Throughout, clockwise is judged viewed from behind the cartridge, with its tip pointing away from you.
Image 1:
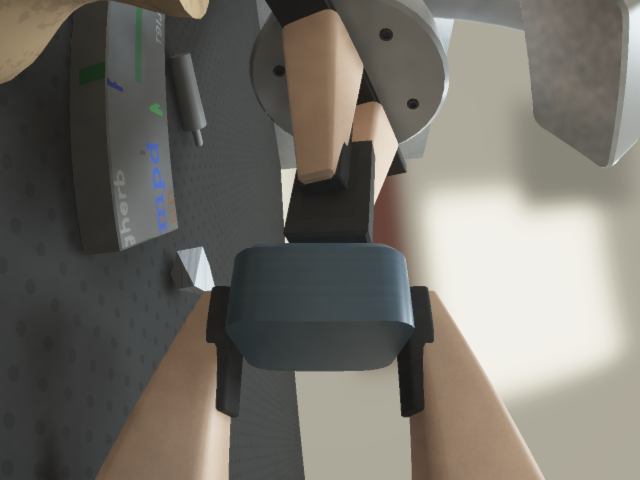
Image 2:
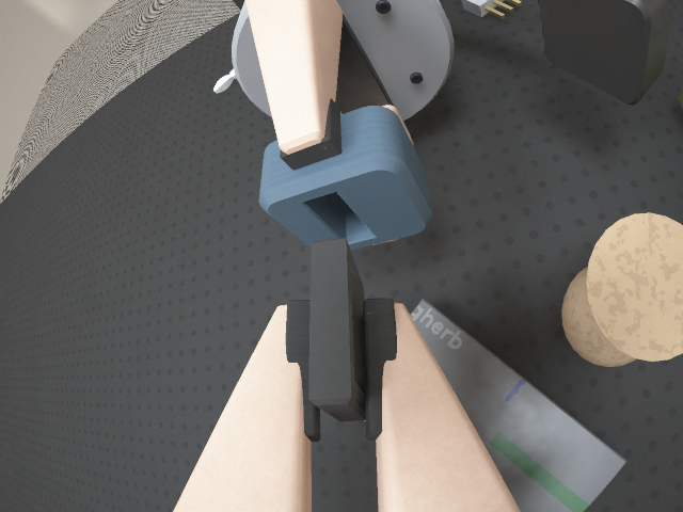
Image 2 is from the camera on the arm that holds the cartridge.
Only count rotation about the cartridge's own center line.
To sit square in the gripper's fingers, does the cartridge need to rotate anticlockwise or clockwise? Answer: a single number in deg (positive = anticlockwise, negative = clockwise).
-12
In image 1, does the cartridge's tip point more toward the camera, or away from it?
toward
